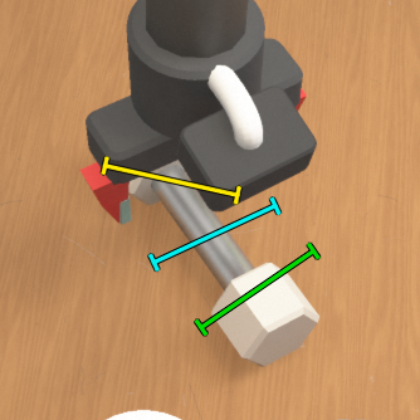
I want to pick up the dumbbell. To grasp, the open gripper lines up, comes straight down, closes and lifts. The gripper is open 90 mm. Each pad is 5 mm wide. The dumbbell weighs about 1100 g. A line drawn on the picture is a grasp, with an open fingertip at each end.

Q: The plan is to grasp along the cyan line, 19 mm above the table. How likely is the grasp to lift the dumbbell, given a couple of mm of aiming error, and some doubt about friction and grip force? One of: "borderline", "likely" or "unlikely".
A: likely
